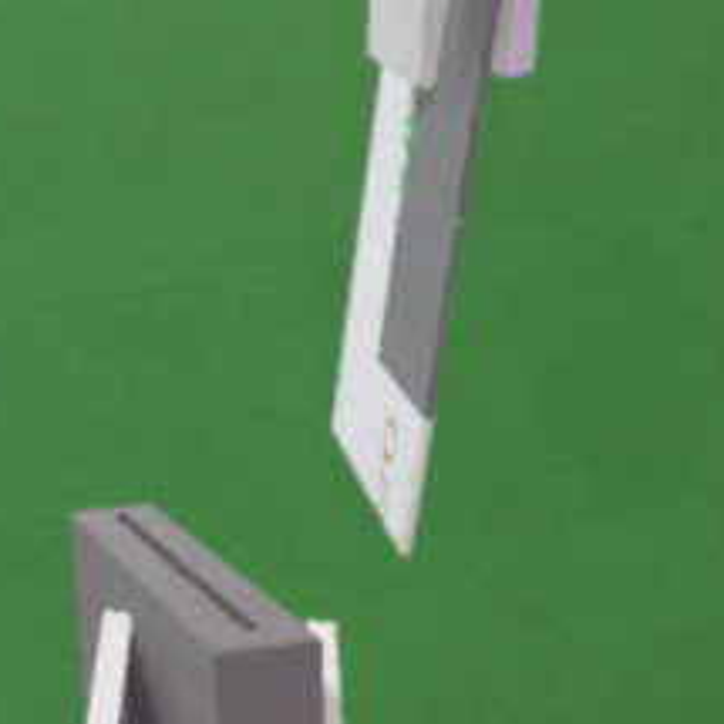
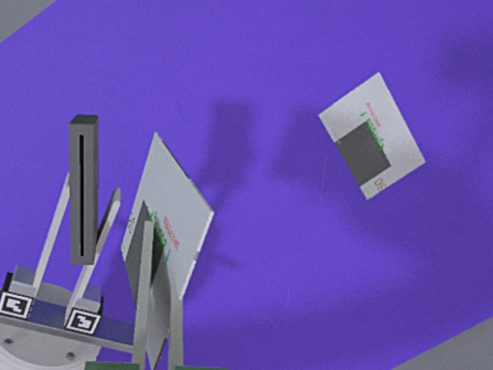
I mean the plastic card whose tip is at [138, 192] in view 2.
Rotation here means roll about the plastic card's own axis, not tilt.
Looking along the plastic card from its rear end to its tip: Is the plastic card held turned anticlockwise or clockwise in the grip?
clockwise
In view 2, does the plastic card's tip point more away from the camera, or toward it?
away
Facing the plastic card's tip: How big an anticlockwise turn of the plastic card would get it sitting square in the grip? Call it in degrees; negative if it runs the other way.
-14.3
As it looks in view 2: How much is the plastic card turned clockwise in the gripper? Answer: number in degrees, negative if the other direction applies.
+14.3
